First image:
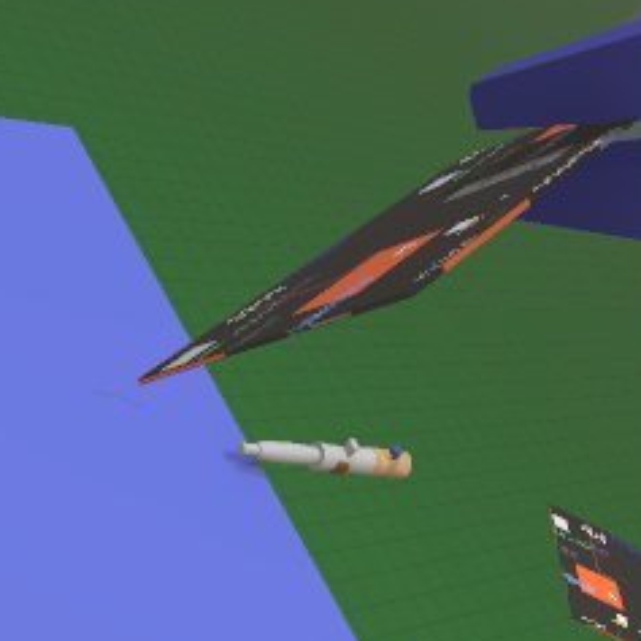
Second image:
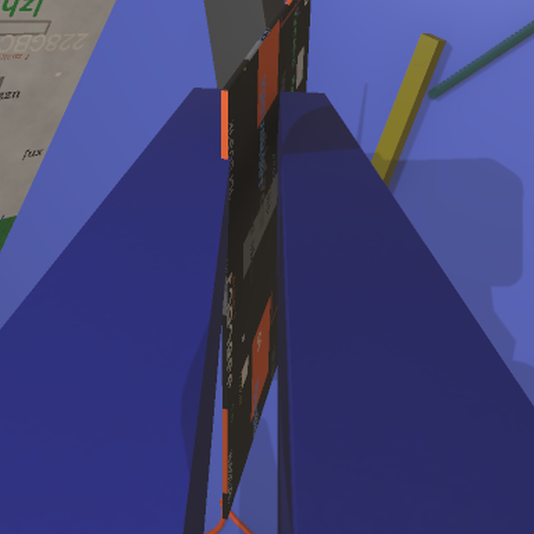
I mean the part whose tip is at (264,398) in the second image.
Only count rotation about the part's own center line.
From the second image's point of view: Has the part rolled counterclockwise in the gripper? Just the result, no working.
no
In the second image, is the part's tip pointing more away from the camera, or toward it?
away
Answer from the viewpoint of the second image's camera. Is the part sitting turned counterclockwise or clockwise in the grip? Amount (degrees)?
14 deg clockwise
